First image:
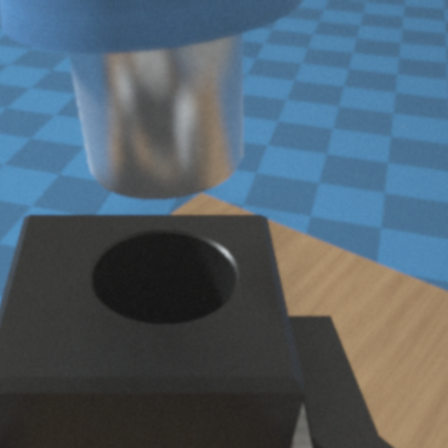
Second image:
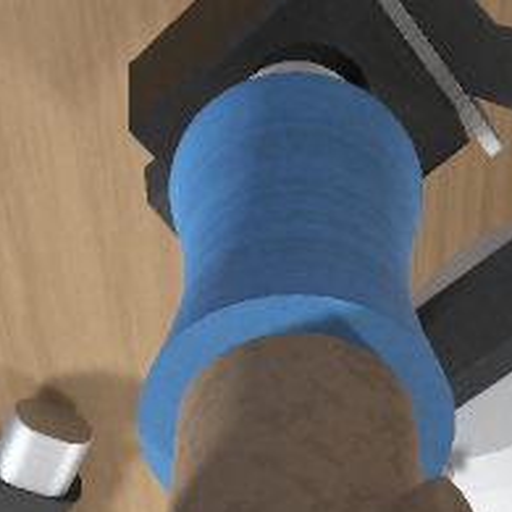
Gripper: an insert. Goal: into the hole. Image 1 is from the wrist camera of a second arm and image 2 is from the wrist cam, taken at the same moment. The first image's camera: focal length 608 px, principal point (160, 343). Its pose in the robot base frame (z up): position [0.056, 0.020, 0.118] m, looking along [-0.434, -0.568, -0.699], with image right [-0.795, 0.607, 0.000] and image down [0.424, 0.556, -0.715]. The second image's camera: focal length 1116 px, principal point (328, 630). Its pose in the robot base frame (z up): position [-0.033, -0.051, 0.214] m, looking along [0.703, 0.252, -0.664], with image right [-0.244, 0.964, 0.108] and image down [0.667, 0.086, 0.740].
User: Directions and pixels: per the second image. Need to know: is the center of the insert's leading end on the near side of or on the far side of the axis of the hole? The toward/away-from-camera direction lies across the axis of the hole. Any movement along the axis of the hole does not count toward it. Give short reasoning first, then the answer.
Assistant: The second image: tip at (296, 130), hole at (308, 115)
The first image: tip at (166, 162), hole at (164, 272)
Let g be the gap along the axis, d the offset away from the second image's camera, and s the offset to the right in the second image
s ≈ -1.7 mm
In the second image it looks 1.2 mm out along the axis: 0.42 g + 0.91 d + 0.01 s = 1.2
In the first image it looks 11.6 mm out along the axis: 0.78 g - 0.56 d - 0.27 s = 11.6
Solving: g = 11.4 mm, d = -3.9 mm
Answer: near side

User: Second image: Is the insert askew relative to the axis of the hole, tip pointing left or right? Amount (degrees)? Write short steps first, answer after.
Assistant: Tip at (296, 130)
50 mm back along its center line: (297, 411)
If it were straight, that would be at (355, 397)
The difference has a component of 59.8 px left
At about 11.67 px/mm, that's 59.8 / 11.67 = 5.1 mm
Its back end leans asin(5.1 / 50) = 6° that way, so its tip points right
Answer: right, 6 deg

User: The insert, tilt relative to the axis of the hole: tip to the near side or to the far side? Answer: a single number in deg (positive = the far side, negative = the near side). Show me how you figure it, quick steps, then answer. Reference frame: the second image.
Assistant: If it were straight, the insert would be seen about 25° from end-on
It's seen about 26° from end-on
Its back end leans 26 - 25 = 1° to the far side, so its tip points to the near side
Answer: -1

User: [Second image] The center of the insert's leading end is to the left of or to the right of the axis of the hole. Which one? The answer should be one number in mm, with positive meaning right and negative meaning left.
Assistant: -1.7
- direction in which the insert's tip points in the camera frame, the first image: [0.09, 0.73, 0.68]
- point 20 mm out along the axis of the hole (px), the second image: (327, 195)
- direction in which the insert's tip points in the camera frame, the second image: [-0.02, -0.77, 0.64]
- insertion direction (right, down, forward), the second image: [-0.12, -0.75, 0.65]
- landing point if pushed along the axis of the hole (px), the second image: (287, 87)
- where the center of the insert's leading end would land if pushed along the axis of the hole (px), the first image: (165, 250)
